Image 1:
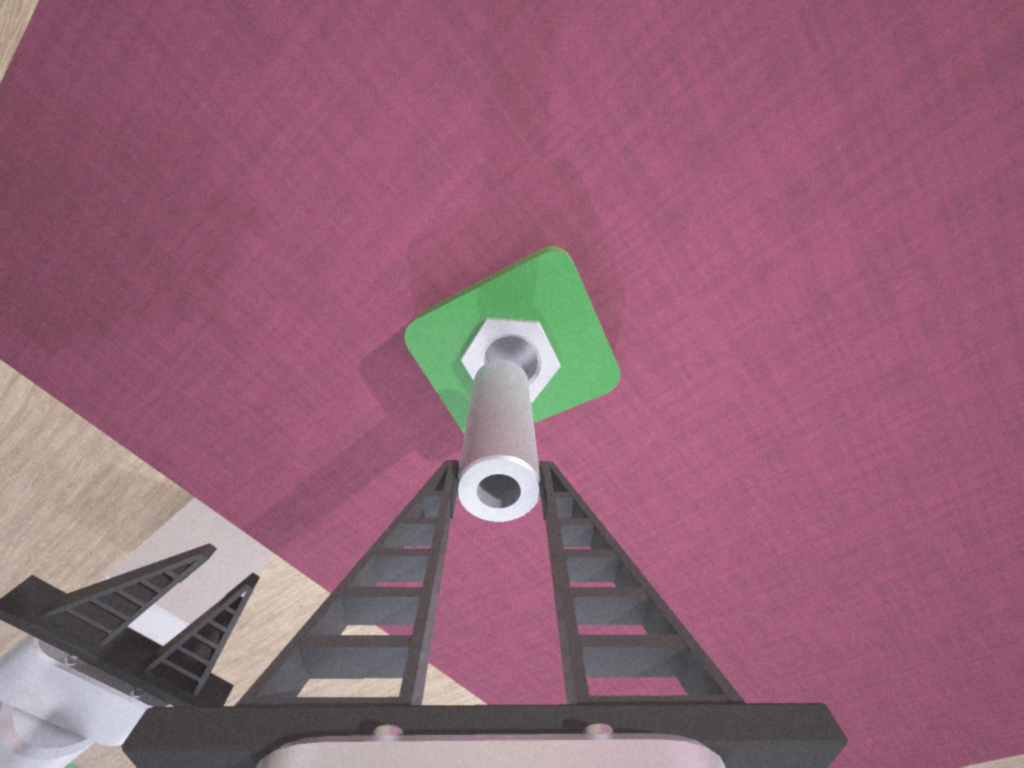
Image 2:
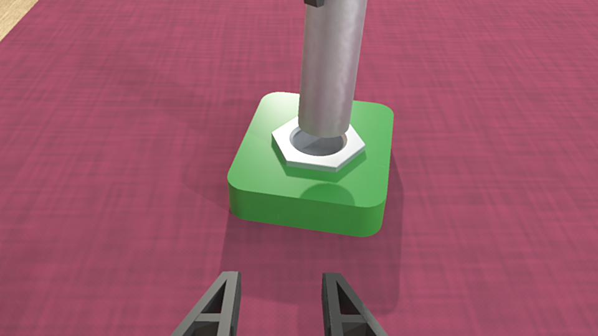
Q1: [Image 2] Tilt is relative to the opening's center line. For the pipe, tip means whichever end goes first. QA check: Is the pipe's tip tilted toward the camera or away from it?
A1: The tip is tilted 3° toward the camera.
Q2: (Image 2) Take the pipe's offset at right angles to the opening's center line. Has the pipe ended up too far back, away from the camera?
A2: No
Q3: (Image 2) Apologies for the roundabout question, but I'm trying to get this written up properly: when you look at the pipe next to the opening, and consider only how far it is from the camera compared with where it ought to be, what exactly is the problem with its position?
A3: It's too close to the camera
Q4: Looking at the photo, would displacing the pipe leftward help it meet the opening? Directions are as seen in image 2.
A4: Yes
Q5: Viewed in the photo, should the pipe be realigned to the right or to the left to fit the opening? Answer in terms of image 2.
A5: Left
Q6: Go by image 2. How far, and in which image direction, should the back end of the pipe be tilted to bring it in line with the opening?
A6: 2° to the left
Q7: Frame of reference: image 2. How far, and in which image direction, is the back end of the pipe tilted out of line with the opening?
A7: 2° to the right
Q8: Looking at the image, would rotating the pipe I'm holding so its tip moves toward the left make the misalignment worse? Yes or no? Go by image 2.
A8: Yes
